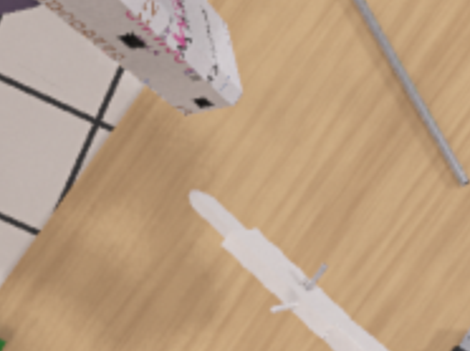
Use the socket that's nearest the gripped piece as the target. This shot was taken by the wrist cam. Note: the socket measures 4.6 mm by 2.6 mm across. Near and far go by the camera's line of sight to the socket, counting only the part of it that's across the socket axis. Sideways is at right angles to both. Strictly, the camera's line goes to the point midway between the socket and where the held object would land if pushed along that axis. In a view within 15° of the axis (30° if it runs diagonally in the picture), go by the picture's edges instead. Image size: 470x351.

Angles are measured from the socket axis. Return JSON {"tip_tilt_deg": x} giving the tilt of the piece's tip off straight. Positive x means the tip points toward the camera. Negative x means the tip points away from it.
{"tip_tilt_deg": -14}

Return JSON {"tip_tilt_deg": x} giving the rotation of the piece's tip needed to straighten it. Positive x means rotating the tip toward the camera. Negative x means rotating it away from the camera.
{"tip_tilt_deg": 14}

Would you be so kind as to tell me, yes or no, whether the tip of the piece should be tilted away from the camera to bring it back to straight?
No

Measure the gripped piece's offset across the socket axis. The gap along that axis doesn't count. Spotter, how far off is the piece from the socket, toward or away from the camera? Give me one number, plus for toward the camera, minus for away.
-1.9 mm

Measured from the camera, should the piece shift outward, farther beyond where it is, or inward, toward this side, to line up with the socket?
Inward

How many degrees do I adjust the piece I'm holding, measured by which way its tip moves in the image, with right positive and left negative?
32°

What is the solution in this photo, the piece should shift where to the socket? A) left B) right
A

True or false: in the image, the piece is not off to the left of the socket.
True
